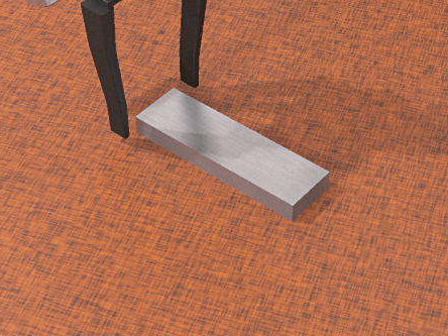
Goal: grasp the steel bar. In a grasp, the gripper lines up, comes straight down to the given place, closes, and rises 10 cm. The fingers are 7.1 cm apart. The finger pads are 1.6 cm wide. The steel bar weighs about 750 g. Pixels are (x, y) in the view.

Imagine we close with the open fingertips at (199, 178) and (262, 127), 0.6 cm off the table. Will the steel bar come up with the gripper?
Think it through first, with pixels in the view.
Way in: clear.
The fingers overlap it by 0.9 cm from their tips.
Width at the pads: 4.3 cm
Once gripped, the pads press on it head-on.
Weight: about 750 g
Center of mass: (230, 151), 0.1 cm horizontally from the middle of where it's gripped
The pads can hold that.
Answer: Yes.
